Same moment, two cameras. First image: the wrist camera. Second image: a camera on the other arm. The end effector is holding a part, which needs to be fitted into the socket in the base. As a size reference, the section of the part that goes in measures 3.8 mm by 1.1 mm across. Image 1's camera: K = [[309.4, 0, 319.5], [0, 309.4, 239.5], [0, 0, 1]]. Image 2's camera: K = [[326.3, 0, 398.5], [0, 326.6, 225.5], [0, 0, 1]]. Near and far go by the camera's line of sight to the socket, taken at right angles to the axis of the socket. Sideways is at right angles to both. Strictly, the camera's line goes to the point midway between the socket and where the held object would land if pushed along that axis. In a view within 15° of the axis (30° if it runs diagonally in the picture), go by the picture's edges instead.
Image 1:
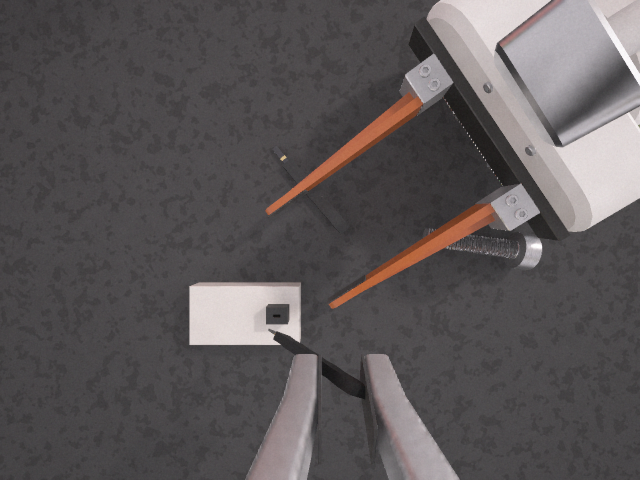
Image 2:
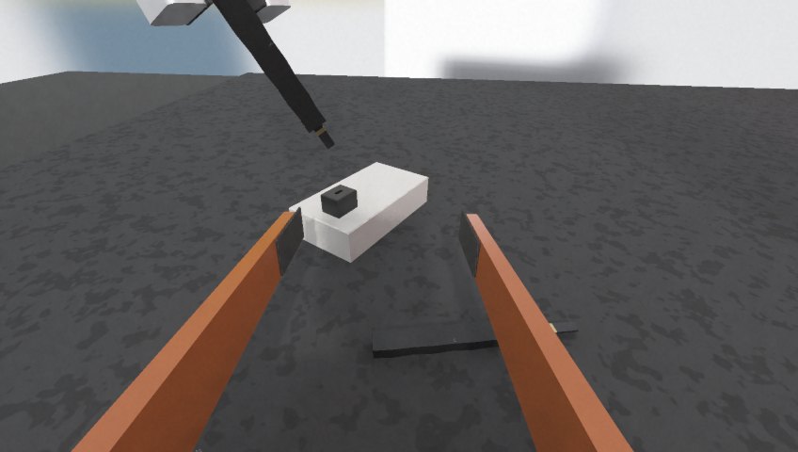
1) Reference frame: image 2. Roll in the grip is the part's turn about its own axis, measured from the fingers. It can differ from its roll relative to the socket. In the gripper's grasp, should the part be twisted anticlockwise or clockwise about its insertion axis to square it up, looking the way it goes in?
Anticlockwise
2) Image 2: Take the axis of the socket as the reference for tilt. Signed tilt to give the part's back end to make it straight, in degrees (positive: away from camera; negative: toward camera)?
+23°
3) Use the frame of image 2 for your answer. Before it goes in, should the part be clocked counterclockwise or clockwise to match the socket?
counterclockwise
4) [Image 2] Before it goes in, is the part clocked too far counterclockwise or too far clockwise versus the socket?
clockwise
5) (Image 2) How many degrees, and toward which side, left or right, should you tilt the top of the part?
23 degrees, right
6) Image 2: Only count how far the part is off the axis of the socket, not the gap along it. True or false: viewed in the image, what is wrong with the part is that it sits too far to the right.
False
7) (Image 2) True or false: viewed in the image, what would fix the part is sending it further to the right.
True
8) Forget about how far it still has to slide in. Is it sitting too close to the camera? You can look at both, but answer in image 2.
No
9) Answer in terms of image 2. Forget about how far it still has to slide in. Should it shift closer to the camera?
Yes
